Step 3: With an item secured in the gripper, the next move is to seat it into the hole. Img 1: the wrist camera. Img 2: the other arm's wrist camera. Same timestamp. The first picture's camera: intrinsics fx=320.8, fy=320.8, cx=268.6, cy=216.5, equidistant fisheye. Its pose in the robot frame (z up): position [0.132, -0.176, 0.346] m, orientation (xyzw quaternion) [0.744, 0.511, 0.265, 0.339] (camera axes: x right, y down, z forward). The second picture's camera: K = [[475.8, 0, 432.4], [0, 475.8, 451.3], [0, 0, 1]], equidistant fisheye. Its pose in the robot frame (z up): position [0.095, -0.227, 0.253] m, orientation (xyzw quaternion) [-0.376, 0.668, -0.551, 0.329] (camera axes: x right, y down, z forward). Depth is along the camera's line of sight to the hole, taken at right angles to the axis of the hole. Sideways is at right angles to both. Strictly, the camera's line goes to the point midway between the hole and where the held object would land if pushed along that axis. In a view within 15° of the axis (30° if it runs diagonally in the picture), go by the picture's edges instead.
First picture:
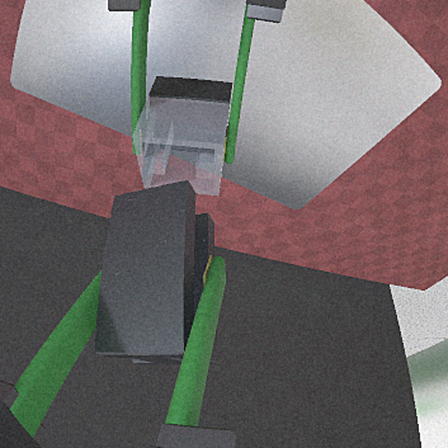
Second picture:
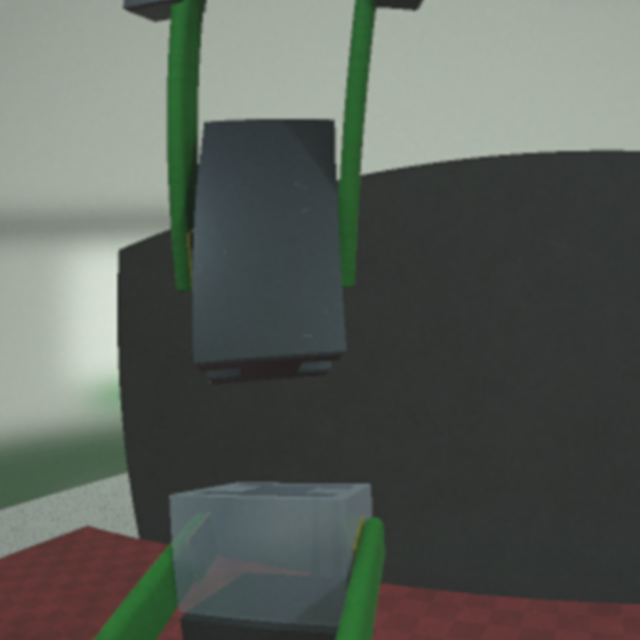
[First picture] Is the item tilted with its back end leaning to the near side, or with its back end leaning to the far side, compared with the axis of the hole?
Near side
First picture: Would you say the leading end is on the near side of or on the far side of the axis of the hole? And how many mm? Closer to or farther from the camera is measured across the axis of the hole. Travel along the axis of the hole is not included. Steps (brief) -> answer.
The first picture: leading end at x=166, y=208, hole at x=179, y=168
The second picture: leading end at x=270, y=371, hole at x=280, y=489
Let g be the gap along the axis, d the offset away from the first picture's camera, and s the offset to the right in the first picture
s ≈ -2.2 mm
In the first picture it looks 18.5 mm out along the axis: 0.8 g + 0.6 d = 18.5
In the second picture it looks 29.8 mm out along the axis: 1.0 g + 0.08 d + 0.04 s = 29.8
Solving: g = 30.7 mm, d = -10.1 mm
So: Near side, 10.1 mm
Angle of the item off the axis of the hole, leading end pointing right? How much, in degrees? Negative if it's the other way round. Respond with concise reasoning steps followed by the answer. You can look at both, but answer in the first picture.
Leading end at x=166, y=208
50 mm back along its center line: x=160, y=320
If it were straight, that would be at x=149, y=320
The difference has a component of 11.0 px right
At about 2.59 px/mm, that's 11.0 / 2.59 = 4.2 mm
Its back end leans asin(4.2 / 50) = 5° that way, so its leading end points left
So: -5
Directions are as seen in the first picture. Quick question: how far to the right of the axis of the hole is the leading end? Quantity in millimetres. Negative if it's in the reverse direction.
-2.2
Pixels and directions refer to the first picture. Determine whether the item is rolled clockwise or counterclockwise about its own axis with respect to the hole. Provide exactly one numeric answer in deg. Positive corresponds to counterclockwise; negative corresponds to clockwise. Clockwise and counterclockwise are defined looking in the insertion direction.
20
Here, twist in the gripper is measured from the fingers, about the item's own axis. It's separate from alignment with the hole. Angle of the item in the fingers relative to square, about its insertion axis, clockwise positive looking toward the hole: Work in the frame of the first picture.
-10°
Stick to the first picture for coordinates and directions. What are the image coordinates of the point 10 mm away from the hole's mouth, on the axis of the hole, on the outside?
x=176, y=184
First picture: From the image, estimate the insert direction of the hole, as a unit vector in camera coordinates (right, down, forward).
[0.01, -0.87, 0.50]
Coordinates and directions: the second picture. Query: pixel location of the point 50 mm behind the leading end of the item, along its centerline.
x=265, y=196
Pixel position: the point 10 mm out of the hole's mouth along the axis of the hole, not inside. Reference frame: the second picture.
x=280, y=452
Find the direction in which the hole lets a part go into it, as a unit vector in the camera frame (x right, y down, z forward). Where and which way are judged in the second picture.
[0.00, 1.00, 0.01]
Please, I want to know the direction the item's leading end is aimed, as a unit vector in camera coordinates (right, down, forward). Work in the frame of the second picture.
[0.09, 0.99, 0.05]
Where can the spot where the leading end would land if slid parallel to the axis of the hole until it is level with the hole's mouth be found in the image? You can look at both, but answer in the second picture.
x=269, y=493
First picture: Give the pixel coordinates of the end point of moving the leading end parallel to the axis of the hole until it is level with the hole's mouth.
x=177, y=155
